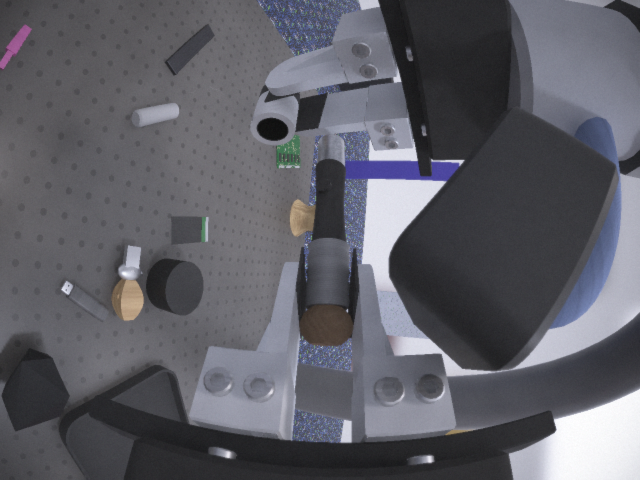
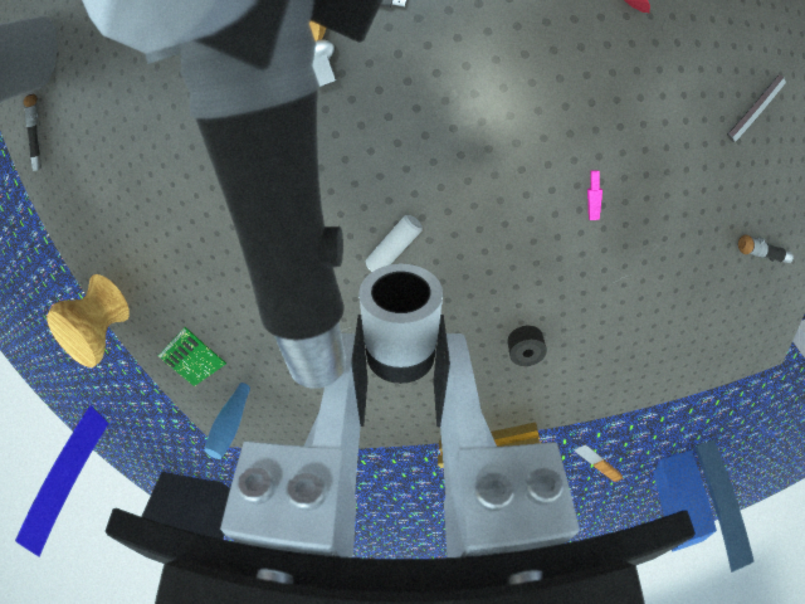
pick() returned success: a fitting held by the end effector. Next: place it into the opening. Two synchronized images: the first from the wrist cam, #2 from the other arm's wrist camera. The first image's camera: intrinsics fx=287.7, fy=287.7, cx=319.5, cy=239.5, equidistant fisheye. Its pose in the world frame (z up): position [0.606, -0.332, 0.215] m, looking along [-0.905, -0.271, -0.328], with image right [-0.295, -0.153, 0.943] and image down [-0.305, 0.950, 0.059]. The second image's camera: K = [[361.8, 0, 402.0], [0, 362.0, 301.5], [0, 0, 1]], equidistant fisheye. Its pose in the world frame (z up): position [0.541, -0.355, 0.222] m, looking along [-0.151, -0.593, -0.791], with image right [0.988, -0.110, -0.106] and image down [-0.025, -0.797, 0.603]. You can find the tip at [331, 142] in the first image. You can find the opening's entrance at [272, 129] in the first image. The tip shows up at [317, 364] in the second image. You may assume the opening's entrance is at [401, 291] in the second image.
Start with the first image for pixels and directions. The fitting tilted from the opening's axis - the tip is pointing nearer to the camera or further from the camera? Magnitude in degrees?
0°

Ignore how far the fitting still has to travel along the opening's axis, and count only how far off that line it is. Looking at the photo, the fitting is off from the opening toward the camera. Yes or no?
No

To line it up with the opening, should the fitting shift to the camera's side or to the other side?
the camera's side
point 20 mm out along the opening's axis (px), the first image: [264, 168]
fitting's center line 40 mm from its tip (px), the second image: [263, 150]
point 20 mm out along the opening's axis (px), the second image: [401, 210]
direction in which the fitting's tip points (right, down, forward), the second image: [-0.01, 0.69, 0.73]
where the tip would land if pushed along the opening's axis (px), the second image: [317, 364]
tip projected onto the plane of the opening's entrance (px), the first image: [331, 142]

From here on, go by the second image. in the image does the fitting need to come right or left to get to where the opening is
right

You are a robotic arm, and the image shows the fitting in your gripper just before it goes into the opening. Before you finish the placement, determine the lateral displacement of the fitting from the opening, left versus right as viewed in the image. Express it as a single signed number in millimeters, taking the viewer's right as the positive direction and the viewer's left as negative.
-17.9 mm
